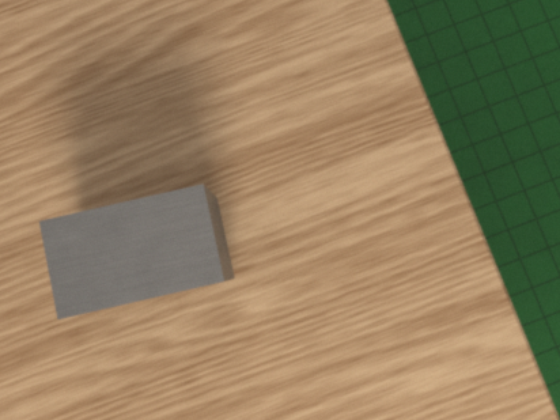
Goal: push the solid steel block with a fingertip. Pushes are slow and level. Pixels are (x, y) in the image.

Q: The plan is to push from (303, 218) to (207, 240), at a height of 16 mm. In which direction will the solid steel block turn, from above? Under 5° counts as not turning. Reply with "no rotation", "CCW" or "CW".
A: no rotation
